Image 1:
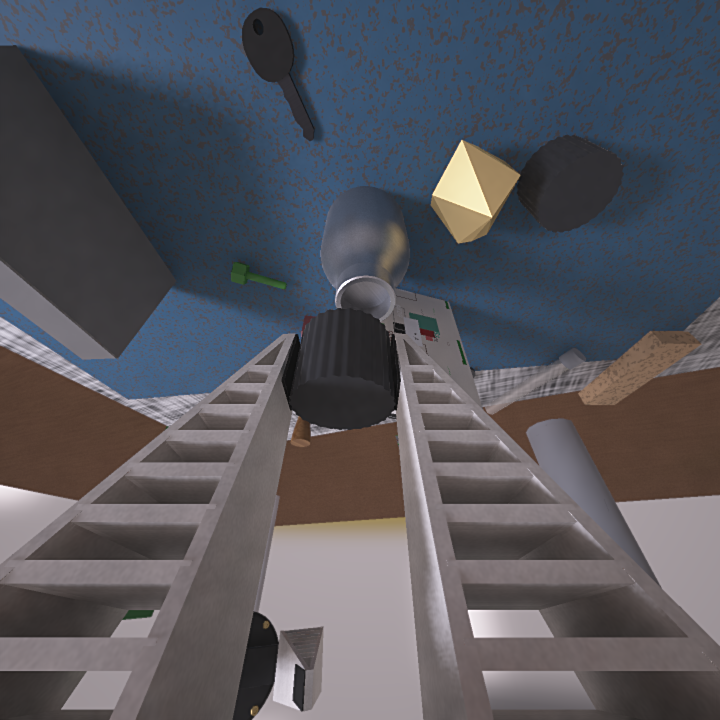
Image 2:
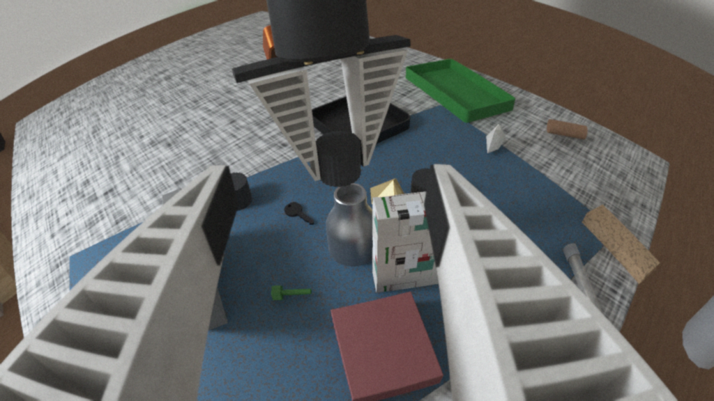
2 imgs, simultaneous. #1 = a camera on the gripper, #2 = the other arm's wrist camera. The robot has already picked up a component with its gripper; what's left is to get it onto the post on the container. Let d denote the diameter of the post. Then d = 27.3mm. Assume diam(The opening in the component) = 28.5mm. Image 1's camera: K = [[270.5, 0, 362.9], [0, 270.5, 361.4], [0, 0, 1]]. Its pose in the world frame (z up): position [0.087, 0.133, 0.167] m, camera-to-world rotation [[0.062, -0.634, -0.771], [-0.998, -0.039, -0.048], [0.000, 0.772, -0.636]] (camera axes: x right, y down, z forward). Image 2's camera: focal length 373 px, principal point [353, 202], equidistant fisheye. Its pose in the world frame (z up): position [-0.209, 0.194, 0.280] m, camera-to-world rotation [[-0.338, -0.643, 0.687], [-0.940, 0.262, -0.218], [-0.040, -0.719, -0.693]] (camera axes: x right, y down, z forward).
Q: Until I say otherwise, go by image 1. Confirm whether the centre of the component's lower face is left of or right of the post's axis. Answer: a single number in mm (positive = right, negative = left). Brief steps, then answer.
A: Leading end at [346, 342], post at [365, 303]
Gap along the axis ≈ 24.4 mm
Pushed straight on, it lands at [348, 302]
Its miss has a component of 17.1 px left
Scale that way ≈ 2.24 px/mm
Offset = 17.1 / 2.24 = 7.6 mm
=> -7.6
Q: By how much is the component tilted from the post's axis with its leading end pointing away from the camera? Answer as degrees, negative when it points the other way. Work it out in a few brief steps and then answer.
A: If it were straight, the component would be seen about 46° from end-on
It's seen about 46° from end-on
Its rear end leans 46 - 46 = 0°
=> 0
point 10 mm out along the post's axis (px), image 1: [365, 318]
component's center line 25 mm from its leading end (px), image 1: [343, 397]
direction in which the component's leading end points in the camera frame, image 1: [0.00, -0.77, 0.64]
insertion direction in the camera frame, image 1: [0.00, -0.77, 0.64]
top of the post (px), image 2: [350, 193]
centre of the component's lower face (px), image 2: [339, 172]
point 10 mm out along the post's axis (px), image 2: [349, 184]
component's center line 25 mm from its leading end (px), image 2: [337, 147]
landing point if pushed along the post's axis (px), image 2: [341, 195]
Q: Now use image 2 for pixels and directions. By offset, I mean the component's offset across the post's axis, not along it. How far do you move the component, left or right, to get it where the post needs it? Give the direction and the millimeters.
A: 7.3 mm right
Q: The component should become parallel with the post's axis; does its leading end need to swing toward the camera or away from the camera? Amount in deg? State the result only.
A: 0°
